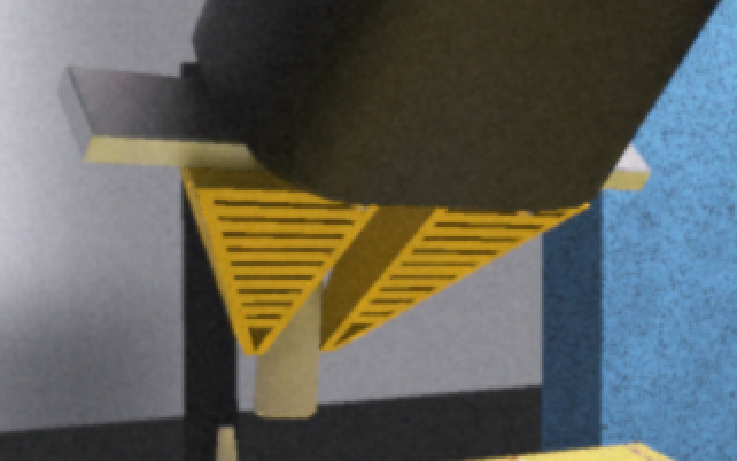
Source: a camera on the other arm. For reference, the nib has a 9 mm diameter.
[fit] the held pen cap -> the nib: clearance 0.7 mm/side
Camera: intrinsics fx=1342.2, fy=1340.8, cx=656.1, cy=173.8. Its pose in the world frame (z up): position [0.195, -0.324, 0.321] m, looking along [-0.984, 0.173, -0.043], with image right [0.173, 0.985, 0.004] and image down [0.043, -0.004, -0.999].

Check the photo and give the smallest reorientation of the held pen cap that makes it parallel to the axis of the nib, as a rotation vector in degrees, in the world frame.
[4, 2, 0]
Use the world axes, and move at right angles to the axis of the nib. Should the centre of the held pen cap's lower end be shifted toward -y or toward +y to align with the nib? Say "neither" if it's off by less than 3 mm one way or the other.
-y
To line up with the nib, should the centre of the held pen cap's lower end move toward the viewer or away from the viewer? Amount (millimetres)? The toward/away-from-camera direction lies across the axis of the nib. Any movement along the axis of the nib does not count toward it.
5 mm away
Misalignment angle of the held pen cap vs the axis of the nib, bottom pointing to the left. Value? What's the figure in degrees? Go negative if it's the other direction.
4
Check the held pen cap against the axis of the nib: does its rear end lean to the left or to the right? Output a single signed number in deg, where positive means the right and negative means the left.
4
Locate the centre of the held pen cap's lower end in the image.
[283, 411]
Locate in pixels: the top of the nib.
[226, 427]
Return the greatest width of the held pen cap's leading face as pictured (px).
63
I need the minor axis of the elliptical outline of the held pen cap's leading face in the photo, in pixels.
11
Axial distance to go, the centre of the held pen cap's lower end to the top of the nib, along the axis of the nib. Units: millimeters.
4 mm
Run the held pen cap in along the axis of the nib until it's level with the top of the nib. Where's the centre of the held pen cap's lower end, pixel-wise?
[284, 429]
